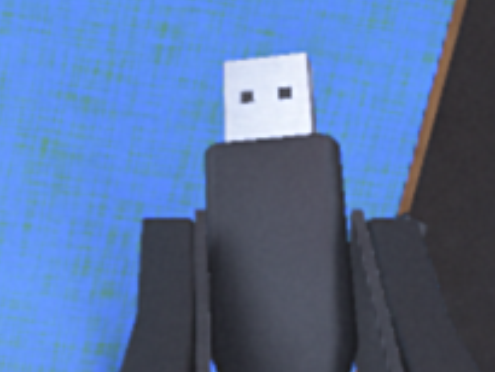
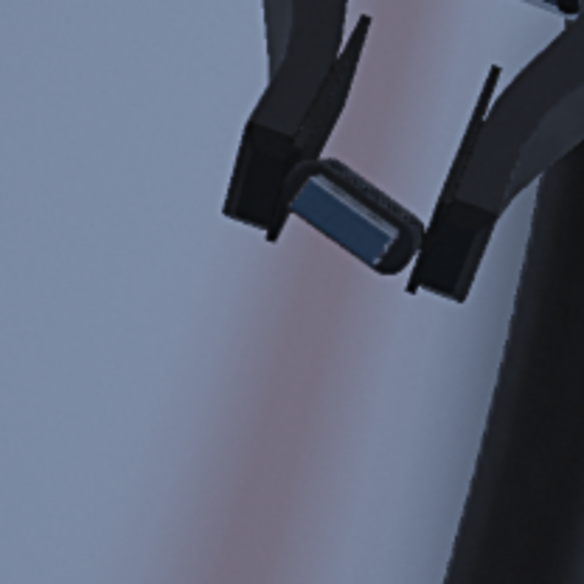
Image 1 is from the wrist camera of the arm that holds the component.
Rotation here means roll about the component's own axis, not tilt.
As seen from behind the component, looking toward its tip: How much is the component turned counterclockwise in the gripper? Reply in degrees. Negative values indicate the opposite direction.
+15
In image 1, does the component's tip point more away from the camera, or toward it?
Away
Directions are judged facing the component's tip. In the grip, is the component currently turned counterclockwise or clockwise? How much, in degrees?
Clockwise, 15 degrees
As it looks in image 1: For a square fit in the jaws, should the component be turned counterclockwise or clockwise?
Clockwise
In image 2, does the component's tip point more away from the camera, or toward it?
Toward
